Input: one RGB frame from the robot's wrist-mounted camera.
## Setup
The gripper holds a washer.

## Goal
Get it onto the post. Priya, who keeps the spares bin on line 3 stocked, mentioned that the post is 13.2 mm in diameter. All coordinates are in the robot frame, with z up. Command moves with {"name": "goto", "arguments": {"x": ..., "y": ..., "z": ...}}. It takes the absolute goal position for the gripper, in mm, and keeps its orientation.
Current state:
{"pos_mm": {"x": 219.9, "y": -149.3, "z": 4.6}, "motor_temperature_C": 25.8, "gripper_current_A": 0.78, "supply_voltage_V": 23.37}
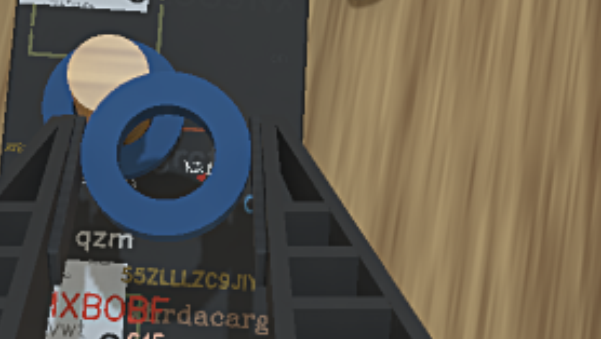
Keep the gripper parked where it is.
{"name": "goto", "arguments": {"x": 219.9, "y": -149.3, "z": 4.6}}
